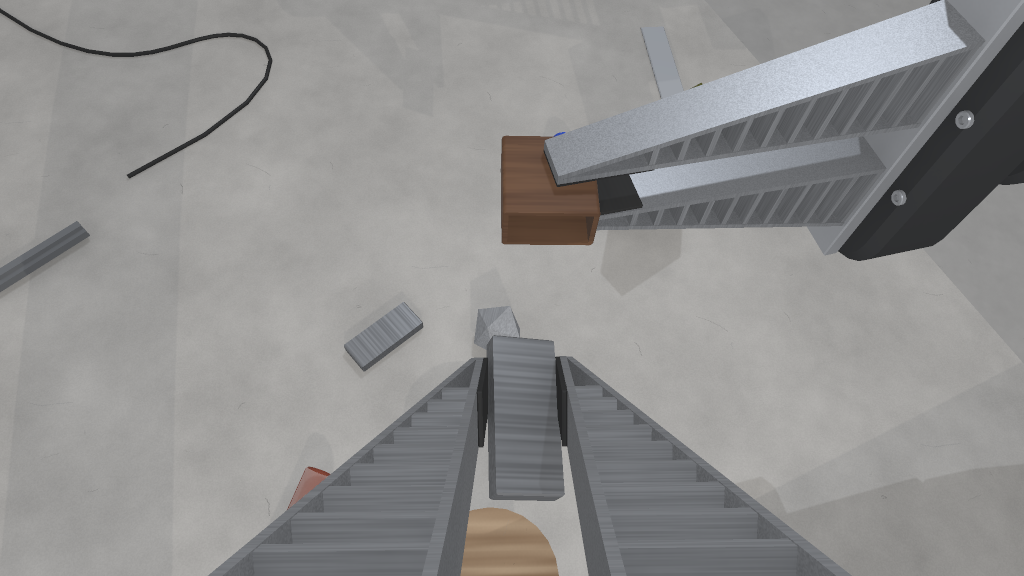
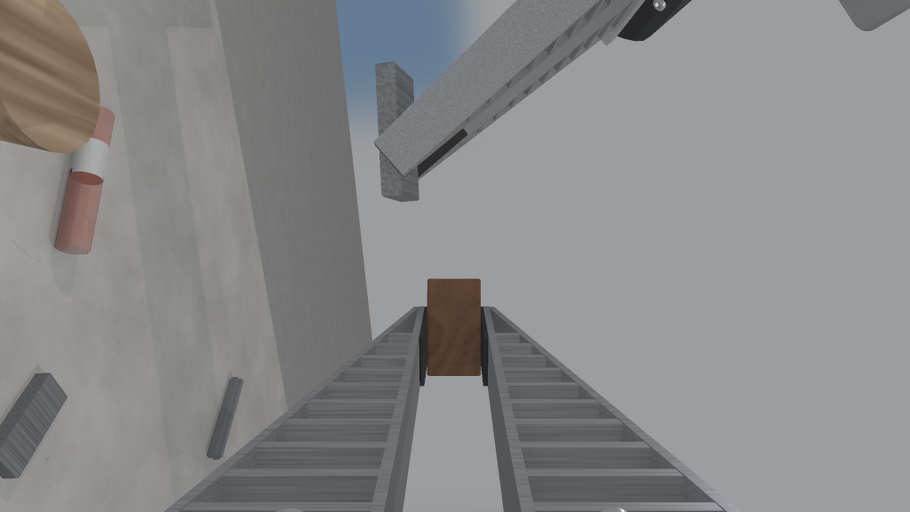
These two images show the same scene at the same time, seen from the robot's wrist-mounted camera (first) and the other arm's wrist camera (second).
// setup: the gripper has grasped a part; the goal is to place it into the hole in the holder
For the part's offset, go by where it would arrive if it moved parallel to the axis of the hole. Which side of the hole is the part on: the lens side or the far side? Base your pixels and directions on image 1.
the far side
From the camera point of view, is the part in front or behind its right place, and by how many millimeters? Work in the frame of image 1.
Behind, 16 mm
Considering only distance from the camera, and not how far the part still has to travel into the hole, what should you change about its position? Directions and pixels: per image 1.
Move it closer to the camera
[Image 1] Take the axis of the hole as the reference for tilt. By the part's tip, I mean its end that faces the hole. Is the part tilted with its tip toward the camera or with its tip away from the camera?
It's tilted 3° with its tip toward the camera.
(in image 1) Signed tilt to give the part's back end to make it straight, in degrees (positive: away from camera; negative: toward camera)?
-3°
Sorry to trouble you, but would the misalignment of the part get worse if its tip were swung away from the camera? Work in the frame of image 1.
No
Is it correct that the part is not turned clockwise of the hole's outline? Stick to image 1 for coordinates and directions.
No
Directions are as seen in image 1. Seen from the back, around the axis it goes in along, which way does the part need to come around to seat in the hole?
Counterclockwise
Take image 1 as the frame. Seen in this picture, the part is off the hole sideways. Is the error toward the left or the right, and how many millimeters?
Toward the left, 9 mm
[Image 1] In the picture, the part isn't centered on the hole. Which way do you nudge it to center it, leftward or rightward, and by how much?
Rightward, 9 mm
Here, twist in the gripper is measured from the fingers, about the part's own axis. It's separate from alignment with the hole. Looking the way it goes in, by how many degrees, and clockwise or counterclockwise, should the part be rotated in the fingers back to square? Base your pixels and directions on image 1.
It should be rotated 18° counterclockwise back to square.
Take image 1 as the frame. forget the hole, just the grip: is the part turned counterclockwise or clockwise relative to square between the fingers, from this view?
clockwise
